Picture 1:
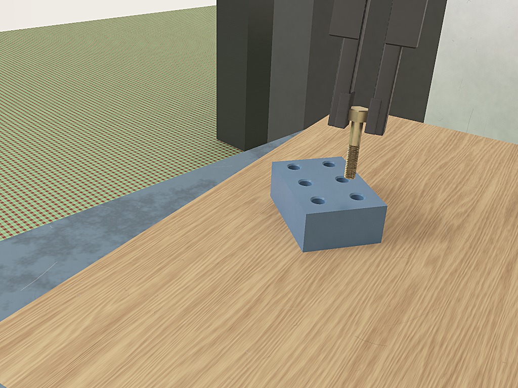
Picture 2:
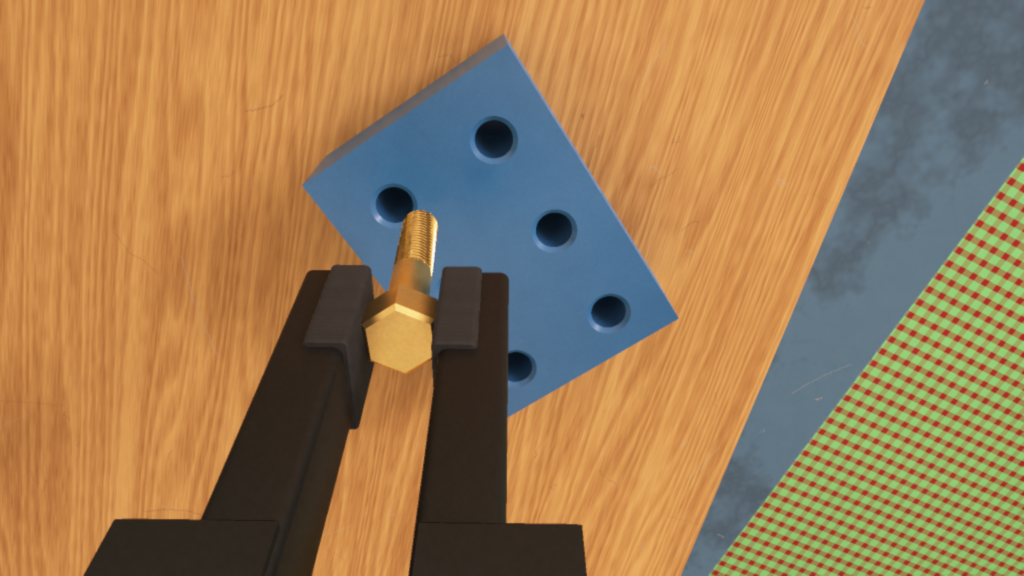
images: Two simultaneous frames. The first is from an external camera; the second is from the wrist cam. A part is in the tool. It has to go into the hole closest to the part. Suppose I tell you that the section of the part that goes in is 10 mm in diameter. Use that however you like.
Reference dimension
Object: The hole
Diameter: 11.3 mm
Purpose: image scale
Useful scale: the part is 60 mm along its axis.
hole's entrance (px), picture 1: (357, 196)
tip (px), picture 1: (349, 177)
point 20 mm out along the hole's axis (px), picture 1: (360, 175)
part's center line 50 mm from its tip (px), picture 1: (357, 121)
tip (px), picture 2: (420, 225)
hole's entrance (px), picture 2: (394, 206)
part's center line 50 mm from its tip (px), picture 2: (404, 316)
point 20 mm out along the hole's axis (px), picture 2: (386, 227)
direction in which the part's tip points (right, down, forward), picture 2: [-0.04, -0.48, 0.88]
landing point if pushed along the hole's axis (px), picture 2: (424, 208)
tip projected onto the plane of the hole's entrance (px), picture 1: (347, 194)
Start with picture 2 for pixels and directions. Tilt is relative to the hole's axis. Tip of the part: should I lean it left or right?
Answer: Right.
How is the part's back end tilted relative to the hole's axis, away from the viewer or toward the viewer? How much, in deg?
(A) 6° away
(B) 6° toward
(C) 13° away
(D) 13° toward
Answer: A
